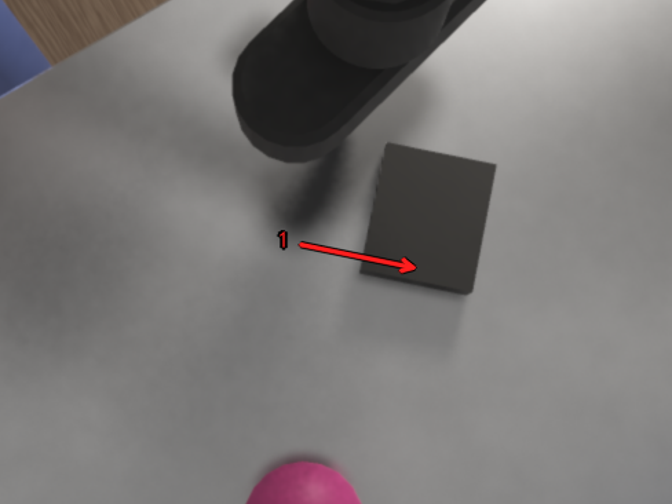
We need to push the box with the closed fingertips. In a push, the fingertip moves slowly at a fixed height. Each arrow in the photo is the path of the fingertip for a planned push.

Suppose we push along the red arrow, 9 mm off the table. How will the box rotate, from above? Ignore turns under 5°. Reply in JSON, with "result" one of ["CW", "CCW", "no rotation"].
{"result": "CCW"}
